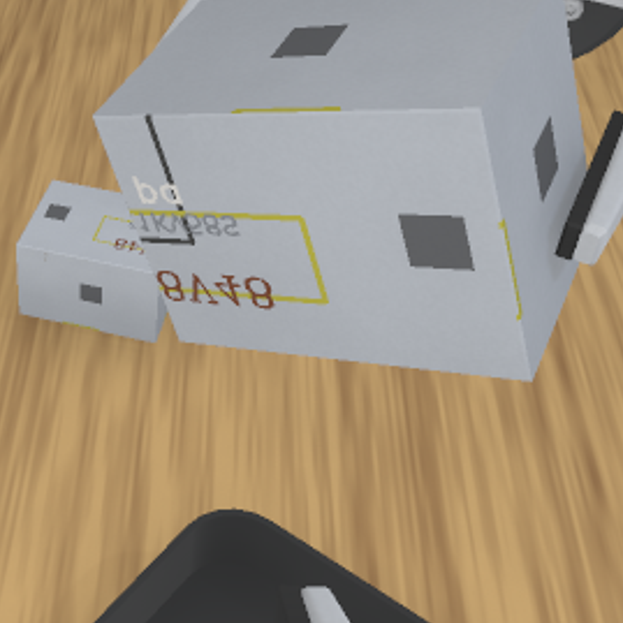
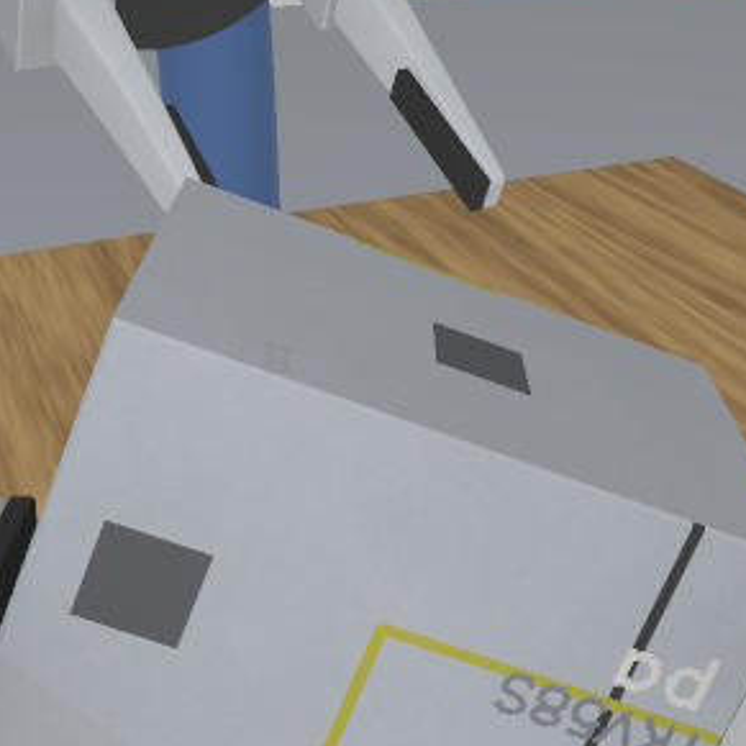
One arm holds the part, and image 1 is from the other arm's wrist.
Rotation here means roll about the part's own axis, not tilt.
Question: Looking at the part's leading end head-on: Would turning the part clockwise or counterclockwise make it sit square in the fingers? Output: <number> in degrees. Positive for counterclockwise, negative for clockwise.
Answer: -20.6

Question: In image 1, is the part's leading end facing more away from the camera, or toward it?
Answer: Toward

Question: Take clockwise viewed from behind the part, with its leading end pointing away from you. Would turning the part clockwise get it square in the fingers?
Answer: No

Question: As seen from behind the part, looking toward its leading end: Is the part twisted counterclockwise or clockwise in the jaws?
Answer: Clockwise
